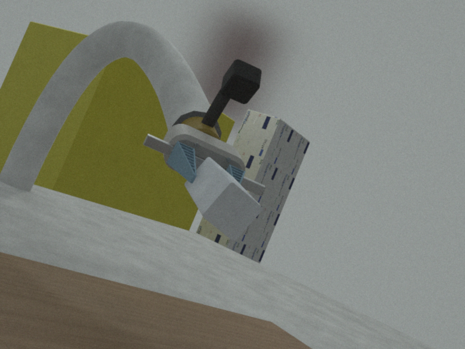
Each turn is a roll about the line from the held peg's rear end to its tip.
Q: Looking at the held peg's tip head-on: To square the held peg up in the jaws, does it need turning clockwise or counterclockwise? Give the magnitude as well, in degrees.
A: Counterclockwise, 16 degrees
